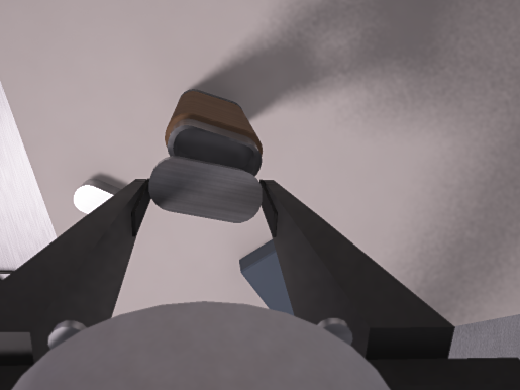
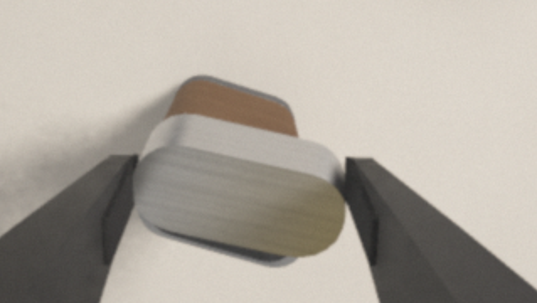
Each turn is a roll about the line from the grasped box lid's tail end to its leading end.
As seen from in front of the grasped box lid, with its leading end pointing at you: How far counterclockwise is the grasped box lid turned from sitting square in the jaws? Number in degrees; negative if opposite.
11
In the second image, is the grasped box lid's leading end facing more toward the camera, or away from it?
Away
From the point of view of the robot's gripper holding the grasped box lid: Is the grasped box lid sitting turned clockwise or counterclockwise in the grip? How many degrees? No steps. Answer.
Clockwise, 11°
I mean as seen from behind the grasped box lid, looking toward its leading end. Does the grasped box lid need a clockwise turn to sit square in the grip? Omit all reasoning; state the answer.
No
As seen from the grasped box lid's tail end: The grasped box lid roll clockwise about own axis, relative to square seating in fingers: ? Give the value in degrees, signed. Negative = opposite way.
11
